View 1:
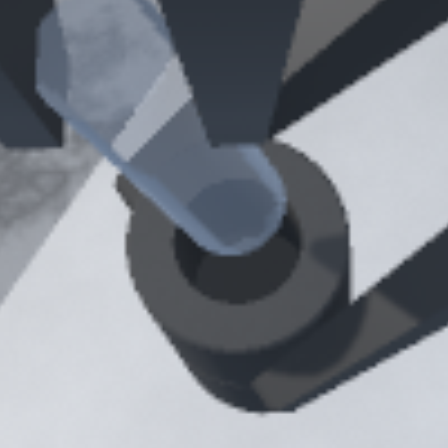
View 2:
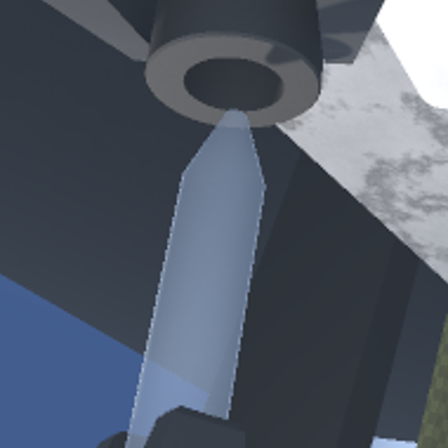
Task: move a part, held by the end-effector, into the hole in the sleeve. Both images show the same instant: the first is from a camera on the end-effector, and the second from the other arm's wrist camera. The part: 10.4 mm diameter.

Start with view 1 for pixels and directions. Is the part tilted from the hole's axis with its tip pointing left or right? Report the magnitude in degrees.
8.5° right
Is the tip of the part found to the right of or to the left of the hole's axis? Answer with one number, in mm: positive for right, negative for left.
2
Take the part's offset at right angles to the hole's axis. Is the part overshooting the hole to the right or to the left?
right
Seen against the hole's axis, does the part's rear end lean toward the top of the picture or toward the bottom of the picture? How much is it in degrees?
0.3° up
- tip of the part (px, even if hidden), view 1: [253, 226]
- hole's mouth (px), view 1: [237, 240]
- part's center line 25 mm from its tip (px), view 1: [193, 158]
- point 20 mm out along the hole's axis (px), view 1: [221, 192]
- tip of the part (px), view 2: [236, 114]
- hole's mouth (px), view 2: [234, 85]
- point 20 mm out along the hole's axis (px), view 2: [219, 221]
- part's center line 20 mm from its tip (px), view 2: [208, 264]
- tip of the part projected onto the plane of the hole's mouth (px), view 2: [240, 78]
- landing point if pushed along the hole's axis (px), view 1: [257, 238]
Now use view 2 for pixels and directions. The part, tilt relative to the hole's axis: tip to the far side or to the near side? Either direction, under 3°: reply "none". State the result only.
near side
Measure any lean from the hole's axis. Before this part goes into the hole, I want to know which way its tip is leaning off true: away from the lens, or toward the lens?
Toward the lens
